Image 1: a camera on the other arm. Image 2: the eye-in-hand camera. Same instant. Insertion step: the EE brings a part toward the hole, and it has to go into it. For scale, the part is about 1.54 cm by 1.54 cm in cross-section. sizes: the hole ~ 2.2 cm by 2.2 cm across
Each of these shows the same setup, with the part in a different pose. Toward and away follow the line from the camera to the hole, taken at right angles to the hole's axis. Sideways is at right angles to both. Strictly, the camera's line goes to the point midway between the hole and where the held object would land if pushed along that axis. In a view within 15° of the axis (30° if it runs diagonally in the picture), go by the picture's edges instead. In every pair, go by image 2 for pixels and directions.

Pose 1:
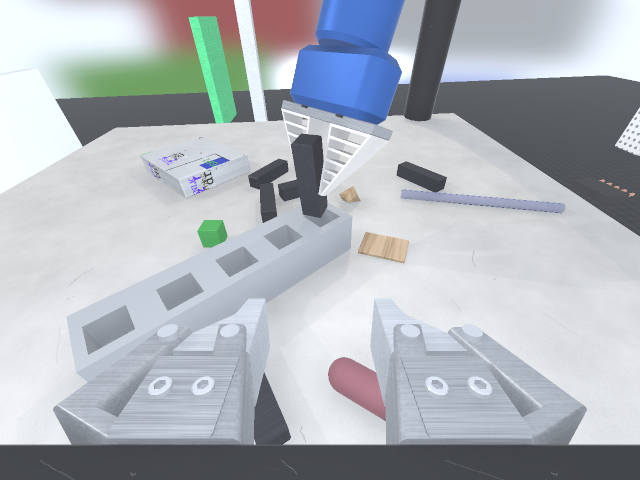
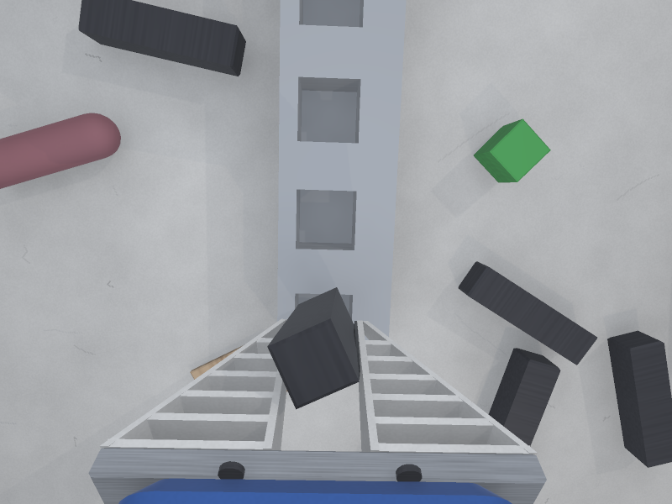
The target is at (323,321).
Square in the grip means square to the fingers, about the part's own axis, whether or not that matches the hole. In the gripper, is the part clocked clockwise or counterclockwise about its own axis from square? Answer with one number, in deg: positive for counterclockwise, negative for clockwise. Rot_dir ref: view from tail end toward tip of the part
25.9

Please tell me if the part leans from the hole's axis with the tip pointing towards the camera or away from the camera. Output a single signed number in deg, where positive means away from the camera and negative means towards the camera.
6.8
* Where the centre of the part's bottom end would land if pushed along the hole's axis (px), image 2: (326,309)
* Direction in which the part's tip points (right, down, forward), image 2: [0.03, -0.03, 1.00]

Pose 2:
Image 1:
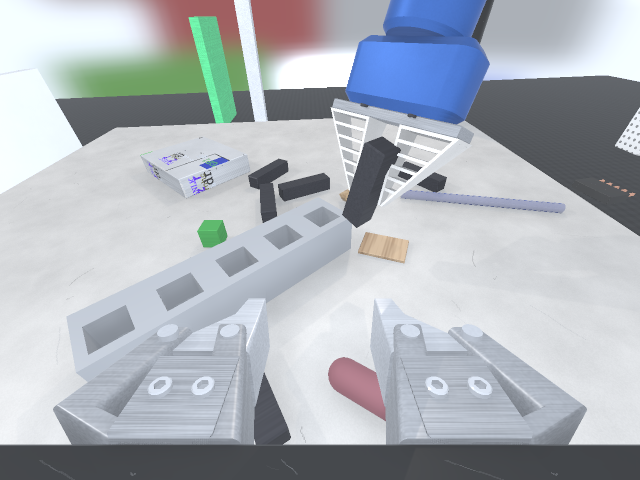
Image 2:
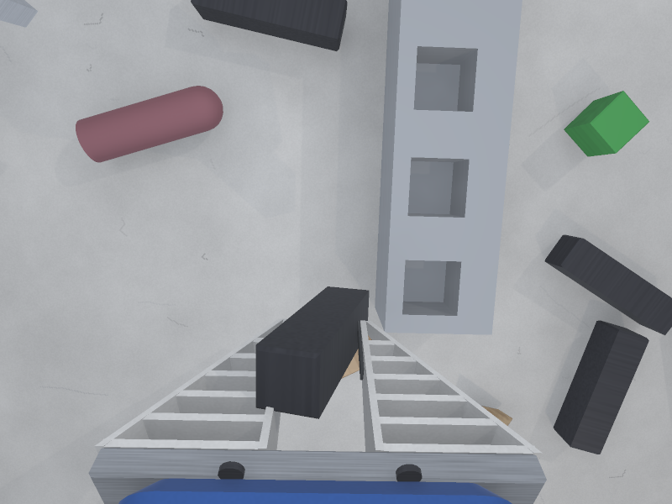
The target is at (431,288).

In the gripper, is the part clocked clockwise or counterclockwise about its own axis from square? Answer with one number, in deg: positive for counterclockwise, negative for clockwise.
0.0

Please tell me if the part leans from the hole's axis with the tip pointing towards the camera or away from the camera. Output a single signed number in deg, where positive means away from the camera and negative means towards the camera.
8.3
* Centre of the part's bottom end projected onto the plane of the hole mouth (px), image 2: (346,299)
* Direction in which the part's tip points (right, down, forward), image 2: [0.26, -0.15, 0.96]

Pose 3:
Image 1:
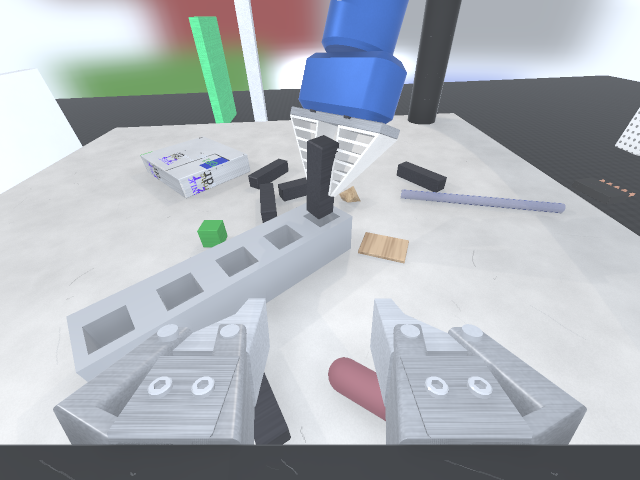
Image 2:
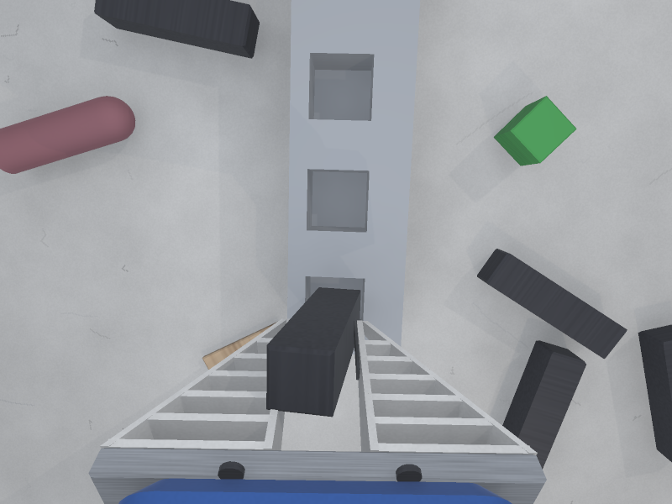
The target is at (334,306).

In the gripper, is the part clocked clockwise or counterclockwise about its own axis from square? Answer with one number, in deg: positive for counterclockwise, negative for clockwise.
-0.1
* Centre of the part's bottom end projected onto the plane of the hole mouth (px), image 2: (339,306)
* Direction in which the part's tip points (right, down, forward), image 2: [0.16, -0.13, 0.98]

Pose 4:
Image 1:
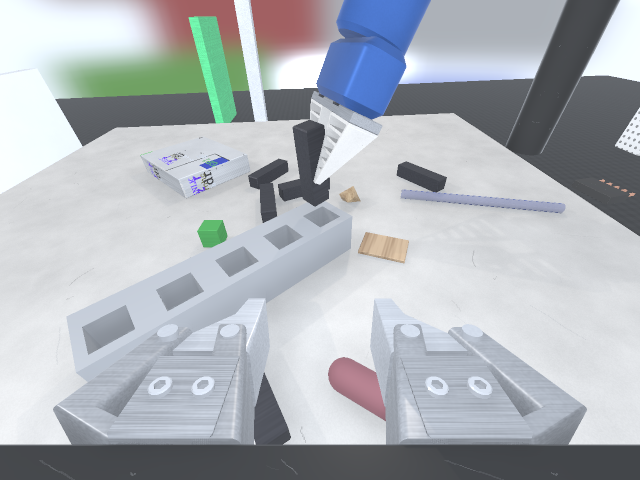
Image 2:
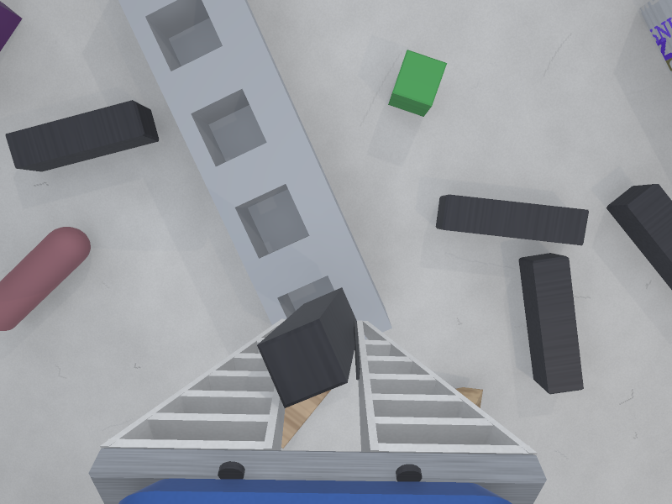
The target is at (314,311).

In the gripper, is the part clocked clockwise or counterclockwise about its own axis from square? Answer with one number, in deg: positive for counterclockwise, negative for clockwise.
25.5

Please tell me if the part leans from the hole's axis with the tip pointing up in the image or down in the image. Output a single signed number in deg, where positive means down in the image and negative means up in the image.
3.8
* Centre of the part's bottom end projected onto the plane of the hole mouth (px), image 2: (332,306)
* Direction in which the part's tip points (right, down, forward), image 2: [0.10, -0.03, 0.99]

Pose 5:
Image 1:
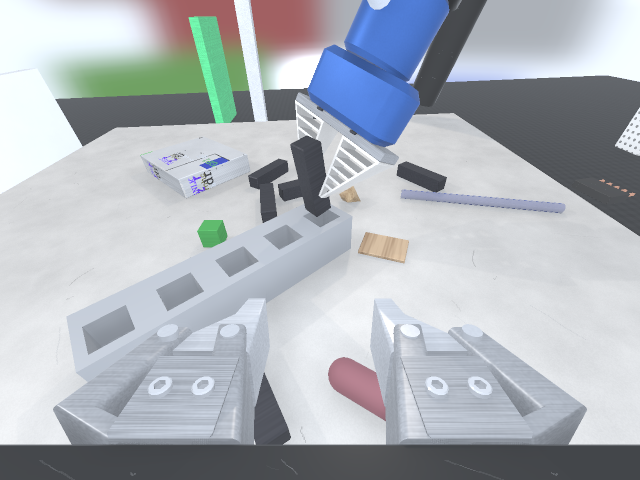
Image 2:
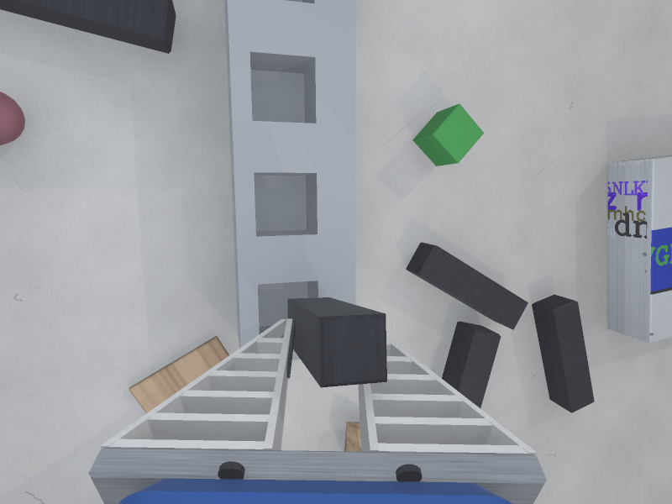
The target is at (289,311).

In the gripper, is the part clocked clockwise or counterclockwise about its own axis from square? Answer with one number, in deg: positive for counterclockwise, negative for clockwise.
2.5

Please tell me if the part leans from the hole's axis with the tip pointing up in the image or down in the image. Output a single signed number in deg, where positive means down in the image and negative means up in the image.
10.0
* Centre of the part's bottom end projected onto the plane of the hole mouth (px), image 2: (307,317)
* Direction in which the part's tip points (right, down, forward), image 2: [-0.23, 0.04, 0.97]
